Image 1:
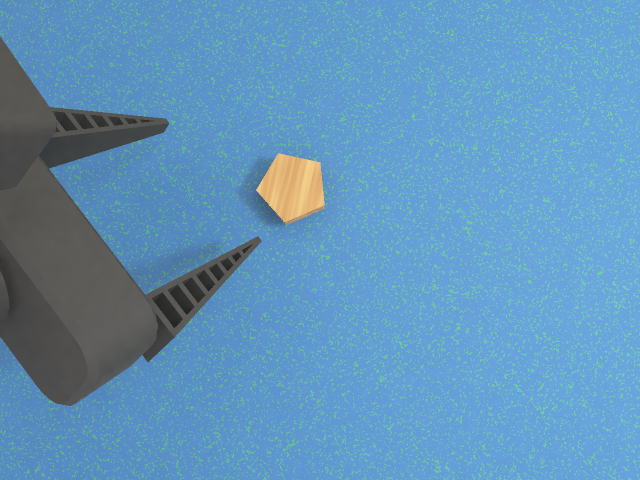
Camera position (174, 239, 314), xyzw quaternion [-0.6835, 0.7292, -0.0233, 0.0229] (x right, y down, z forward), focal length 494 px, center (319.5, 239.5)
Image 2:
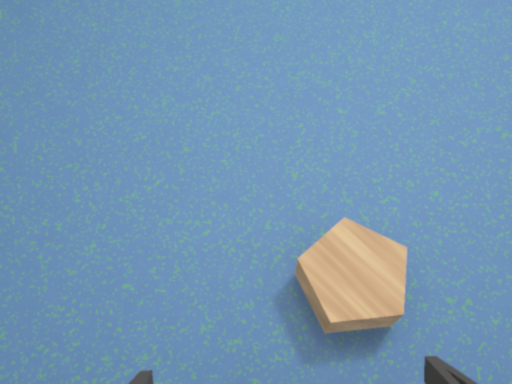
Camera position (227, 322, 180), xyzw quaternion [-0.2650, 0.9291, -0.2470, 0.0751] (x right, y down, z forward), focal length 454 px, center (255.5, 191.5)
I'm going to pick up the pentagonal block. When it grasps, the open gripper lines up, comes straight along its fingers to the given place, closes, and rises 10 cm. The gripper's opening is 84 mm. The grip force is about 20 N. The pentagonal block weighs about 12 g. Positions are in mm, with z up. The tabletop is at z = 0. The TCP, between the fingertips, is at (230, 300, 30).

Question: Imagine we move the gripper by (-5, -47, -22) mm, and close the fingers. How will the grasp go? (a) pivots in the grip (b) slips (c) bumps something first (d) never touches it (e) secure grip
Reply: e

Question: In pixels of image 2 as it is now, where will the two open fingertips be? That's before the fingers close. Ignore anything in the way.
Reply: (249, 287) and (462, 277)

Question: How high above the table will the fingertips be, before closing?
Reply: 8 mm

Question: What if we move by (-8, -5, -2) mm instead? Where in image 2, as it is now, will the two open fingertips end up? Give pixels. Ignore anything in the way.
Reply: (186, 383) and (454, 369)

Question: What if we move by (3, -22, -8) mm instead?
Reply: (191, 321) and (432, 309)
